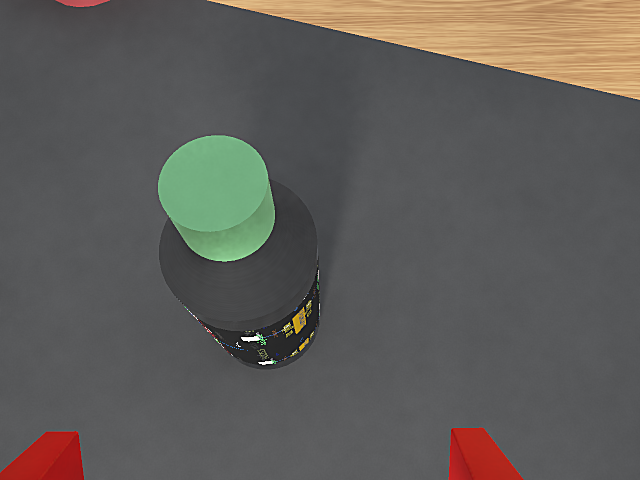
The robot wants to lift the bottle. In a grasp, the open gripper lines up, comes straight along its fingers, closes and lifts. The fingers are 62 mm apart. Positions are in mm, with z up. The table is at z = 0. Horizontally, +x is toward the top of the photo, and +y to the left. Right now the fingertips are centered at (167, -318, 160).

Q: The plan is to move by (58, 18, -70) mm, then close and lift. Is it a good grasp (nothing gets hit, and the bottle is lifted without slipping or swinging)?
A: Yes

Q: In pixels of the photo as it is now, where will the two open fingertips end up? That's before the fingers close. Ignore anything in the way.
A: (150, 271) and (334, 269)

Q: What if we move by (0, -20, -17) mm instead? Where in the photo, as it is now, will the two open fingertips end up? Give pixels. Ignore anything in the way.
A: (217, 459) and (530, 456)

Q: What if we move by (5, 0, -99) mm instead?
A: (207, 442) and (385, 441)
